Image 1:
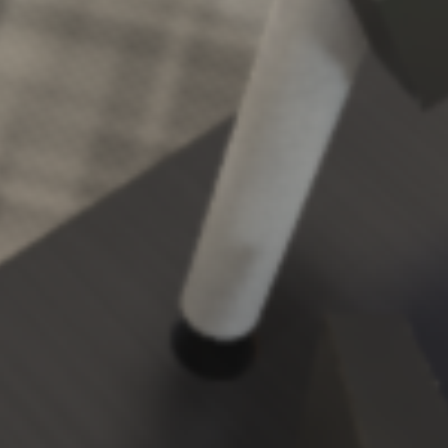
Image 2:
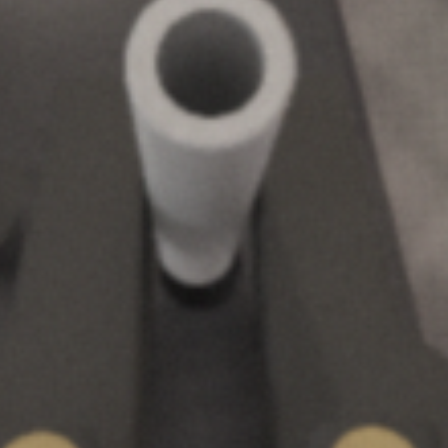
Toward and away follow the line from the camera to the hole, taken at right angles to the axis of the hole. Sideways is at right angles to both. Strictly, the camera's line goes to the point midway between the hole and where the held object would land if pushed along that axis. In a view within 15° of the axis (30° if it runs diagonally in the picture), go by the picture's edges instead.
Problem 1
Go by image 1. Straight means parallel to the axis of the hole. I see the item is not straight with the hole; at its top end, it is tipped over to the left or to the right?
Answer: It is tipped to the right.

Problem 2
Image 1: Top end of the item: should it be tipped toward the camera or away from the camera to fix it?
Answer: toward

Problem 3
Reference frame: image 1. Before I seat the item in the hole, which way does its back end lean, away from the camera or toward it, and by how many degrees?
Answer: Away from the camera, by 3 degrees.

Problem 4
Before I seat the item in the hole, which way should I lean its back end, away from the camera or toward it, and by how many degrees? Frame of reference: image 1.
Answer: Toward the camera, by 3 degrees.

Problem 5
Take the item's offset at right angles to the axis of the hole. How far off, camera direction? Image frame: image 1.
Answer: 0.9 mm too close to the camera.
